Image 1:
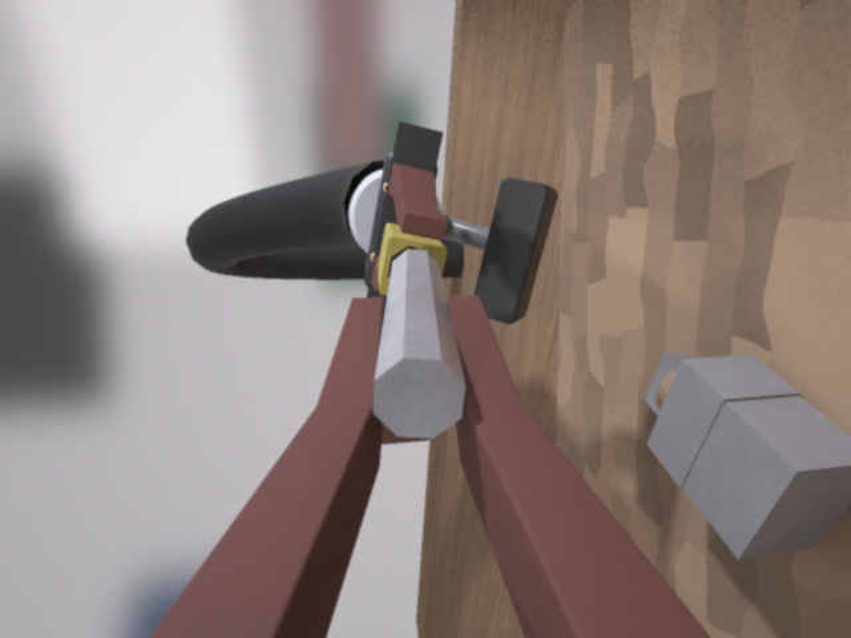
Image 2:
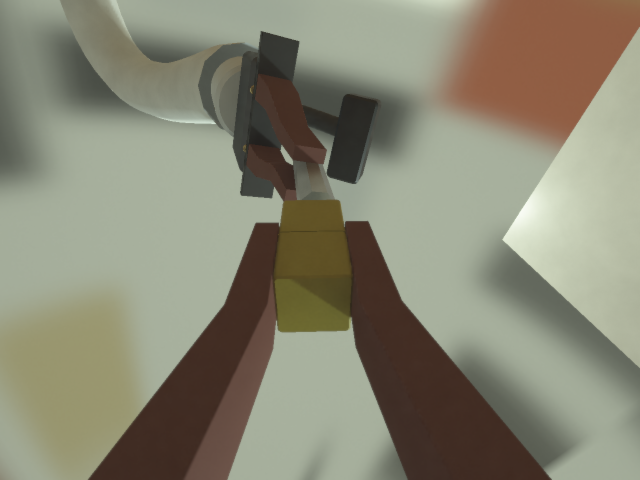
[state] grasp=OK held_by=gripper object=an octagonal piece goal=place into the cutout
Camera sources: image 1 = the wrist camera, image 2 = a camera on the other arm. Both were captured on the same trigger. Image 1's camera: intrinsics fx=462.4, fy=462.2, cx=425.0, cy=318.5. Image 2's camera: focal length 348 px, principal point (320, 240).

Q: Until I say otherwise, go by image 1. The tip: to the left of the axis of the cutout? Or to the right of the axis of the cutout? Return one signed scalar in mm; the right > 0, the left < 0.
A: -0.3
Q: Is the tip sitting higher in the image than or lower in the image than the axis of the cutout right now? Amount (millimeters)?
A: higher, 1.9 mm
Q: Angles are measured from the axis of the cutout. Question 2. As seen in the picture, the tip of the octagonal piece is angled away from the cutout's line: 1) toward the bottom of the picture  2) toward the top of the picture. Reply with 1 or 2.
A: 2
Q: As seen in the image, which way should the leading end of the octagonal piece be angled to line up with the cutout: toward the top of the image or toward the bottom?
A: bottom
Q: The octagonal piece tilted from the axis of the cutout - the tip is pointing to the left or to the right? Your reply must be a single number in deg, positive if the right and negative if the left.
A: +5
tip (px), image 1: (415, 272)
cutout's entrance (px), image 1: (412, 271)
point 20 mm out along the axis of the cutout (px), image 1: (419, 288)
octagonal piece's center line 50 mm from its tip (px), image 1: (417, 360)
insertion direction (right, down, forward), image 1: [-0.11, -0.31, 0.95]
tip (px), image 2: (317, 209)
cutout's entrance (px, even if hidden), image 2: (312, 225)
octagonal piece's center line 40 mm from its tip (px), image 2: (308, 169)
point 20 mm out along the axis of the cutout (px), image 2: (311, 195)
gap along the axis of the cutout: 11.1 mm
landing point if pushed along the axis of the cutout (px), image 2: (318, 226)
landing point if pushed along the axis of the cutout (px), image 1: (411, 264)
